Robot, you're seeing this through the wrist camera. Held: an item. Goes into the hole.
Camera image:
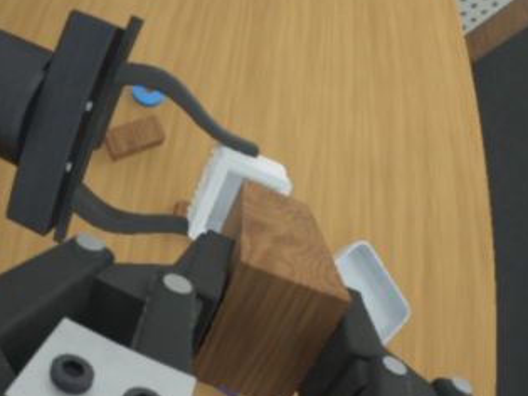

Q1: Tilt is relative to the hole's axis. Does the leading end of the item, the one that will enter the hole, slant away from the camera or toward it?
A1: away
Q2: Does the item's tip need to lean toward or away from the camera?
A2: It needs to lean toward the camera.
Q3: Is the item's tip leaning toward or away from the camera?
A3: It's leaning away from the camera.
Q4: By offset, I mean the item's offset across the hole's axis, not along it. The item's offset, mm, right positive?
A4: 4.8 mm
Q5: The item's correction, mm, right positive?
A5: -4.8 mm
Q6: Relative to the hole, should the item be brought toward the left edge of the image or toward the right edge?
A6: It should be brought toward the left edge.
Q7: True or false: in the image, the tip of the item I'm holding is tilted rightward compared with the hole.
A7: True
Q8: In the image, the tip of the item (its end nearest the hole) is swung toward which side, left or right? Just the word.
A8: right
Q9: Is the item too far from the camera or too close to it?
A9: Too close to the camera, by 18.0 mm.
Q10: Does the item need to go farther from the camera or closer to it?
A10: Farther from the camera, by 18.0 mm.
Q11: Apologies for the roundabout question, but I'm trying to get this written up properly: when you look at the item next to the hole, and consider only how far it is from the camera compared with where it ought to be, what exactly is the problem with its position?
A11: It's too close to the camera
